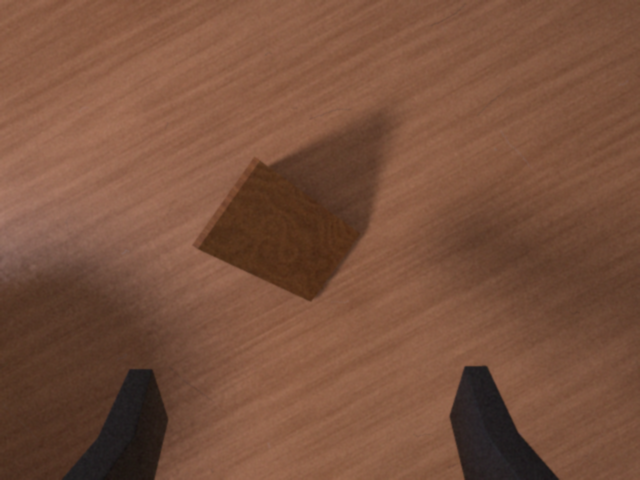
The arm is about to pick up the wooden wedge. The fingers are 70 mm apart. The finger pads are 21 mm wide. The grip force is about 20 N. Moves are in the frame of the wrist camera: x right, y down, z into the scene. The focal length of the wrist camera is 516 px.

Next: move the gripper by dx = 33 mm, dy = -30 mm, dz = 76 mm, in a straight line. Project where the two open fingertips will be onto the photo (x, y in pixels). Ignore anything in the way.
[308, 257] and [490, 257]

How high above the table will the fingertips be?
3 mm

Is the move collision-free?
No

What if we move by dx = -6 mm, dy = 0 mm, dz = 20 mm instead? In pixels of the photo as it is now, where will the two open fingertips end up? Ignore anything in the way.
[161, 373] and [415, 371]
